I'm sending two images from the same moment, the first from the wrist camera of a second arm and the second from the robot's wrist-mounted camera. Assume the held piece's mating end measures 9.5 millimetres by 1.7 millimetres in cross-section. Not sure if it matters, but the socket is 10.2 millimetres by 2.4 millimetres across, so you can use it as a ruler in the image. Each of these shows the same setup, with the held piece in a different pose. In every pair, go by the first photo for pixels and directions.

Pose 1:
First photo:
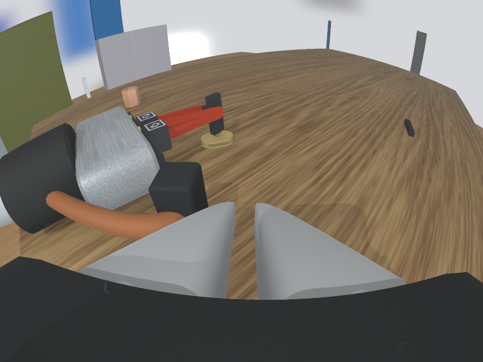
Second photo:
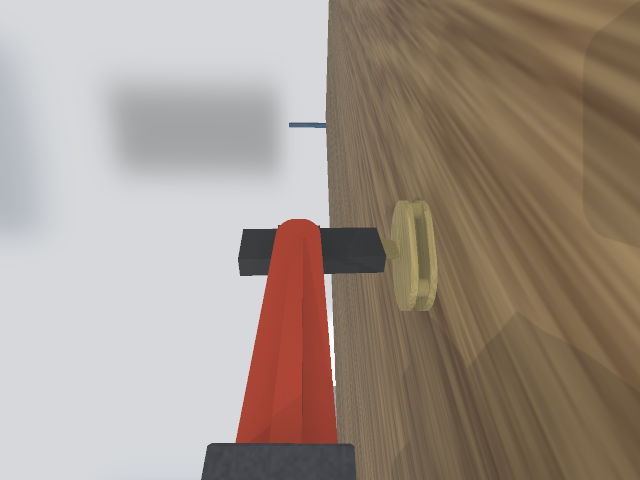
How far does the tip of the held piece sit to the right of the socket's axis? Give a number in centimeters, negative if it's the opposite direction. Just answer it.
-0.17

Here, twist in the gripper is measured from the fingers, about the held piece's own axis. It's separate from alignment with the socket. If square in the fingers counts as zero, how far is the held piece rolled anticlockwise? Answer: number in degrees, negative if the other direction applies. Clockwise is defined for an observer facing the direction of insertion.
+13

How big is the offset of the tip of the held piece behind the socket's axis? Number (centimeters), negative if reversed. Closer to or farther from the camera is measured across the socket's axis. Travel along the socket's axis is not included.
-0.40

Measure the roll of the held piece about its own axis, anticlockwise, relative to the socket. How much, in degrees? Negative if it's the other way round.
+34
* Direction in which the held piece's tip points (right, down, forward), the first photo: [0.05, 0.72, 0.69]

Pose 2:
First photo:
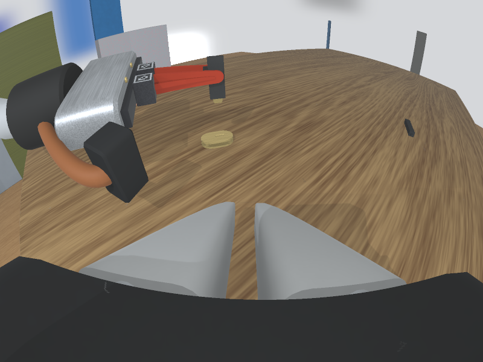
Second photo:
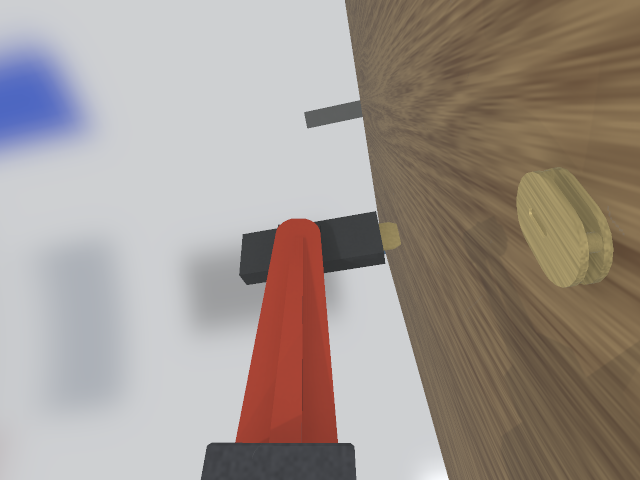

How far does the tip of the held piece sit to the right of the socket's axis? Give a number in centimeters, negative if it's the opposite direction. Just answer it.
+0.10

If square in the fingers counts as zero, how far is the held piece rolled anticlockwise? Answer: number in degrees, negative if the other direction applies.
-5

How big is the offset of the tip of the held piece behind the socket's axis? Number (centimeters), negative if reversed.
-0.44

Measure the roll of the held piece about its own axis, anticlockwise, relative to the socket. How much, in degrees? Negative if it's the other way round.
-5
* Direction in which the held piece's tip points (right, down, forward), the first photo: [0.02, 0.77, 0.64]

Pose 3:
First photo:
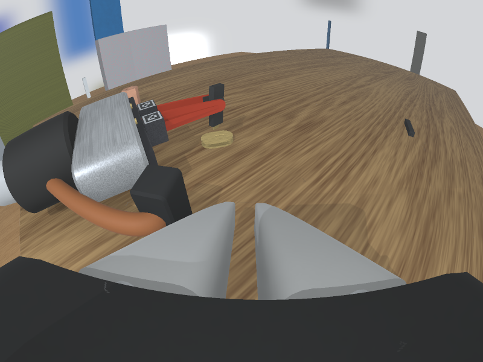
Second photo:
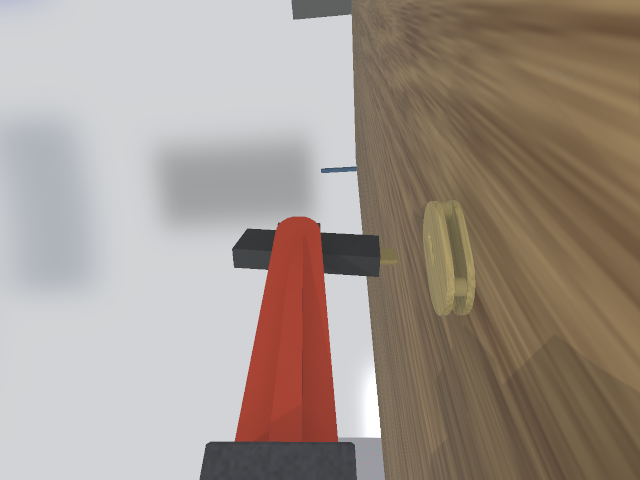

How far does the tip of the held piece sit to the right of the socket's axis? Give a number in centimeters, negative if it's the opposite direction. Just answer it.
-0.35

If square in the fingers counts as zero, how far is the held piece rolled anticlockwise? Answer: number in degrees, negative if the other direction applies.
+23

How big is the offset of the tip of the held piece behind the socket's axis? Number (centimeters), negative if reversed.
-0.52

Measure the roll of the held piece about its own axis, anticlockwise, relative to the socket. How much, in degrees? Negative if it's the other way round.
+38
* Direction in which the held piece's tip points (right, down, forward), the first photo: [-0.07, 0.76, 0.64]
